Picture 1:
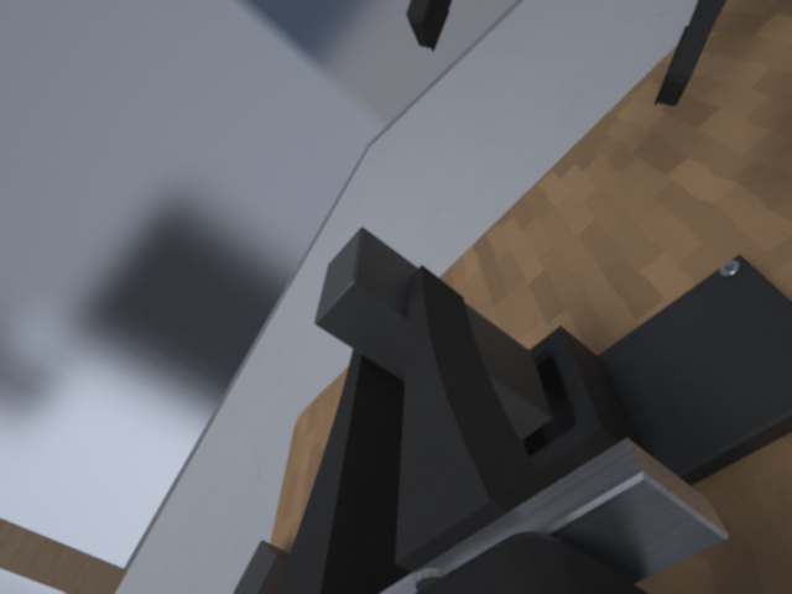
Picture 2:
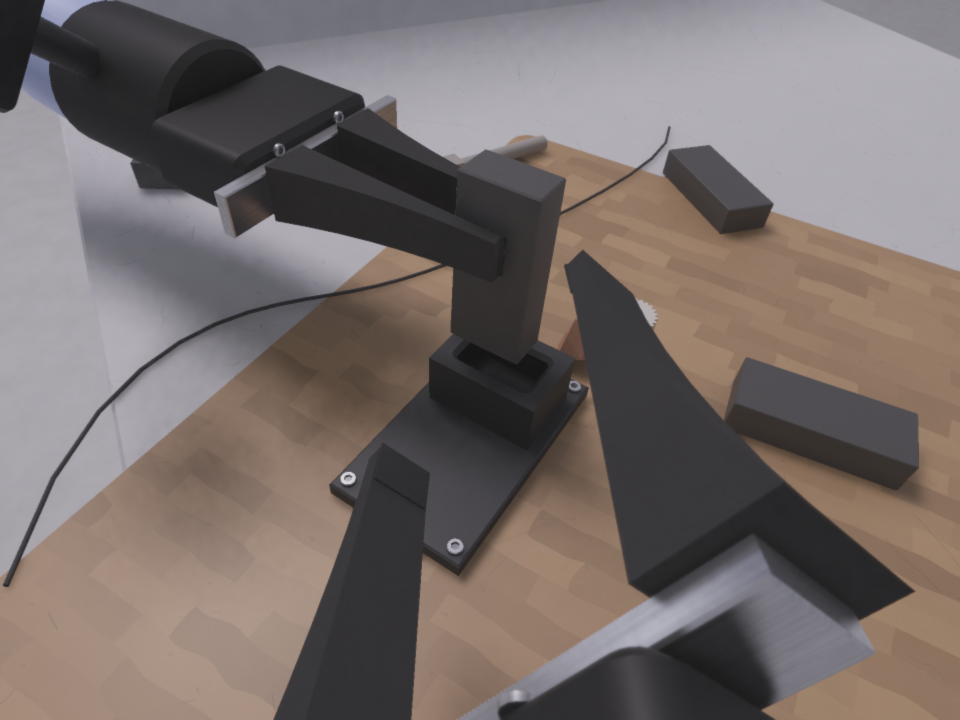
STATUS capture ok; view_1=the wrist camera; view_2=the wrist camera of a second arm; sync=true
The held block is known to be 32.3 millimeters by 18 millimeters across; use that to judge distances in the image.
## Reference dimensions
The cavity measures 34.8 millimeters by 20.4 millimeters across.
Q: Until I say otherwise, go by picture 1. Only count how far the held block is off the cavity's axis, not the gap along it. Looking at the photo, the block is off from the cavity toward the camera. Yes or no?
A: Yes
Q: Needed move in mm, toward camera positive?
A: -4.8 mm
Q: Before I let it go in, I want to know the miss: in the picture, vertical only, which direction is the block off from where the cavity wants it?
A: Down
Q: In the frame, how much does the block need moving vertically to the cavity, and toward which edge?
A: 2.4 mm, toward the top edge
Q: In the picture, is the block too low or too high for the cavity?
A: It's too low in the picture.
